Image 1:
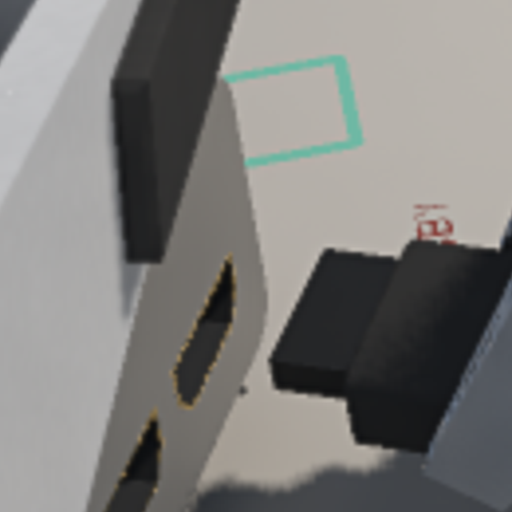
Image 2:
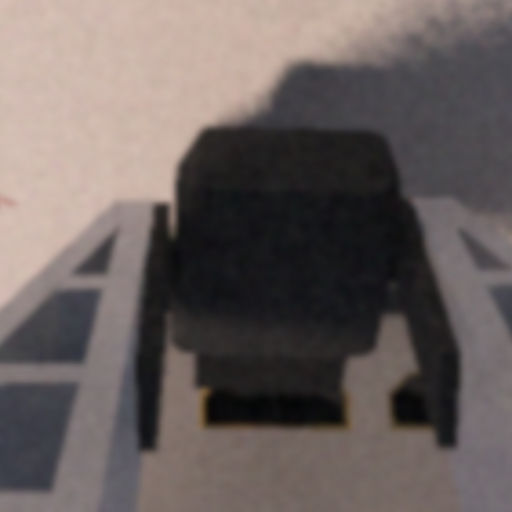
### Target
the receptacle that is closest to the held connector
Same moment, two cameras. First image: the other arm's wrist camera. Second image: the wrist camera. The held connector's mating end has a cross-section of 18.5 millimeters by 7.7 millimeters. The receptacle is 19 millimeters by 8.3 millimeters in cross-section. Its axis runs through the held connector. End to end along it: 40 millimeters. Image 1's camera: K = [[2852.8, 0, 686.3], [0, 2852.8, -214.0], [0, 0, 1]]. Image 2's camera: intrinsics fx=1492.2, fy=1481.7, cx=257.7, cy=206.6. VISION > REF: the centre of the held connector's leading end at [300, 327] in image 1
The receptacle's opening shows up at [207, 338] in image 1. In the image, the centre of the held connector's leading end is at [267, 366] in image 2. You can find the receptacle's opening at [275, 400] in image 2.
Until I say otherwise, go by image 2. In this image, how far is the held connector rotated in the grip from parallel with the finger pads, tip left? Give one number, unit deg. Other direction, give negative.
4
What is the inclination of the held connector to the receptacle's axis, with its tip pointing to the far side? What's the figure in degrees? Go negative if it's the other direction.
0
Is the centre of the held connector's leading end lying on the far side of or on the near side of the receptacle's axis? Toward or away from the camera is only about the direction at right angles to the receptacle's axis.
Near side
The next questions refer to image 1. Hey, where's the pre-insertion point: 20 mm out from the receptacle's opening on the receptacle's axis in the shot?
[372, 358]
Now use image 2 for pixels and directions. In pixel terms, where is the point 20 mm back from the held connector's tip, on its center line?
[279, 271]
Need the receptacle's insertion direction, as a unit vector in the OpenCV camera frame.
[-0.03, 0.65, 0.76]
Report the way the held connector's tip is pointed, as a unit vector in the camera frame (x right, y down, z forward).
[-0.07, 0.64, 0.77]
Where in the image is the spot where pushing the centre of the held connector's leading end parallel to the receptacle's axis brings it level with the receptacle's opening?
[264, 413]
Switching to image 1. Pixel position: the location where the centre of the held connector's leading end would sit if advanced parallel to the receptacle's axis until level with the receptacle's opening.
[208, 316]
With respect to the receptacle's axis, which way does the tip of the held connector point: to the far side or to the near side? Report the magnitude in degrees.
2° to the far side
